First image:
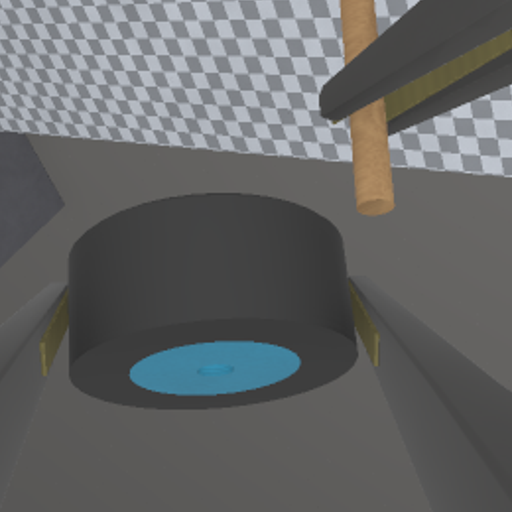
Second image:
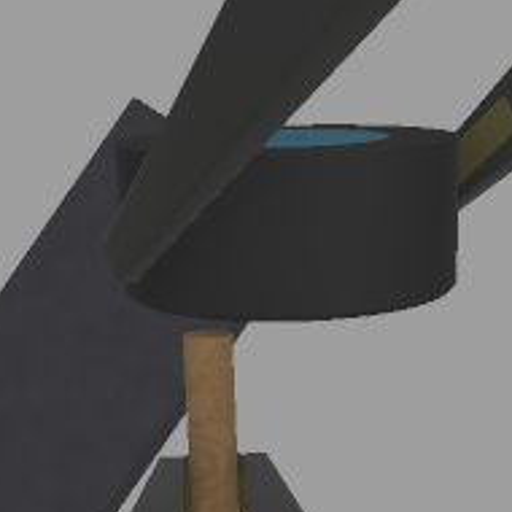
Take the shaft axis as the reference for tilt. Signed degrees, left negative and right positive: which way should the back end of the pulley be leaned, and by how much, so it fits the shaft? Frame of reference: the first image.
-3°

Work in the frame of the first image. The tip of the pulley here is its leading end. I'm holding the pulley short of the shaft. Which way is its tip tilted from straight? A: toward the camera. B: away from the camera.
B

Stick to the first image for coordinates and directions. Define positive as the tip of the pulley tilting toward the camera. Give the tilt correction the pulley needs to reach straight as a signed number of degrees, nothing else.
2

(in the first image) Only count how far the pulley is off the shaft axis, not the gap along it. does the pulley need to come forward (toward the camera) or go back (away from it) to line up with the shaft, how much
forward, 12 mm

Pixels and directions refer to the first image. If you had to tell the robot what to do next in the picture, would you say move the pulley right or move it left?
I'd say move it right.

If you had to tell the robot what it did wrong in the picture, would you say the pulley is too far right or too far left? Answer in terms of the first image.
I'd say it's too far left.

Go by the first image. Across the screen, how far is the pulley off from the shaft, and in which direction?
27 mm to the left
